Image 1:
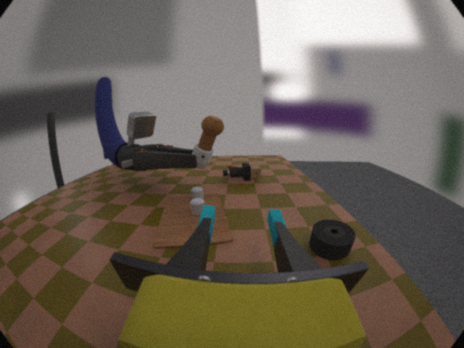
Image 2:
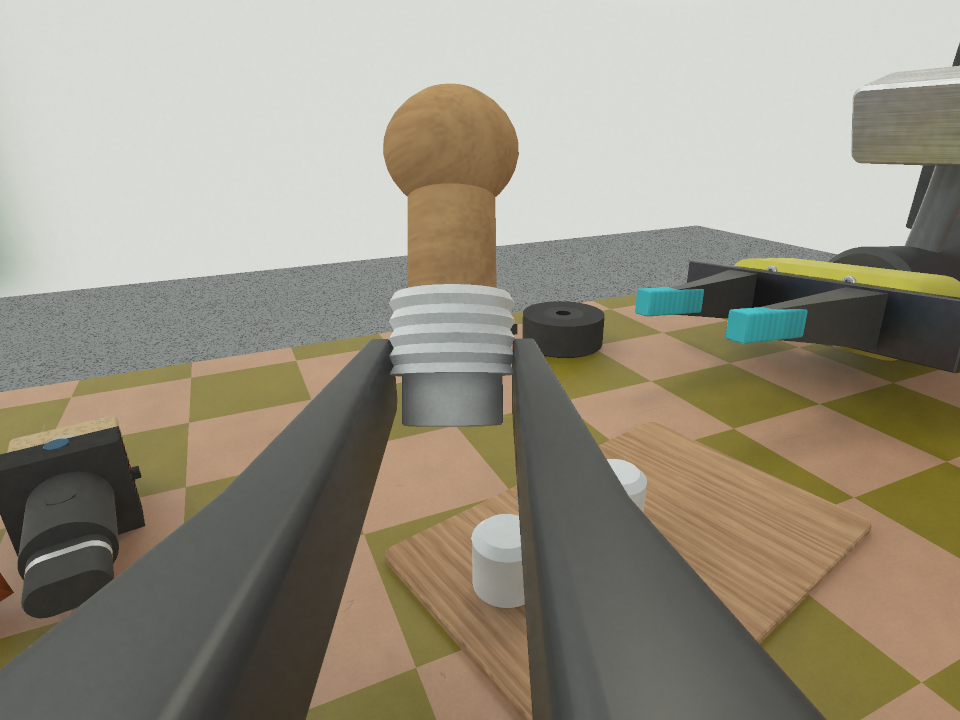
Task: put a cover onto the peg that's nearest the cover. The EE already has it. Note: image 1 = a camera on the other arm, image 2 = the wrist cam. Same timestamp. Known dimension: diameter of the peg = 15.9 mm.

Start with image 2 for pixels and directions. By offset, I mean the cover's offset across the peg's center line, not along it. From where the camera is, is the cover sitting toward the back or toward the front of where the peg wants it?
front
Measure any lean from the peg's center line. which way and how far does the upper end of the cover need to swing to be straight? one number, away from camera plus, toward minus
-27°
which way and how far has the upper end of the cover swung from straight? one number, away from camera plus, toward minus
+27°
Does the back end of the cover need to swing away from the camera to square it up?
No
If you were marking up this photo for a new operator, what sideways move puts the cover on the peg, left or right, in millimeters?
Right, 11.2 mm
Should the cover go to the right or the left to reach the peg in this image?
The right
